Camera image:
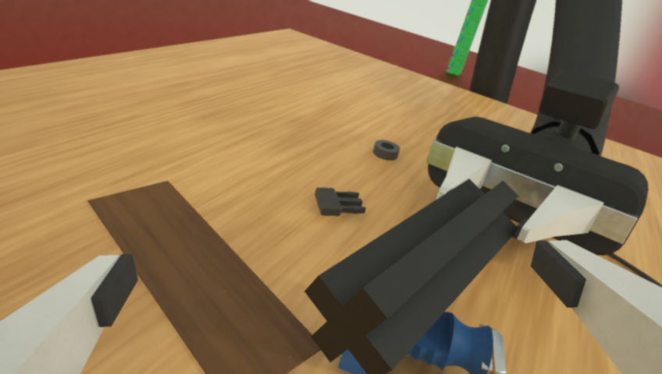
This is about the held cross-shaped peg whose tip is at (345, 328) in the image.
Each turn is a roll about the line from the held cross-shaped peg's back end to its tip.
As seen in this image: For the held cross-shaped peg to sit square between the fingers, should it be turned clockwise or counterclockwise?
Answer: counterclockwise
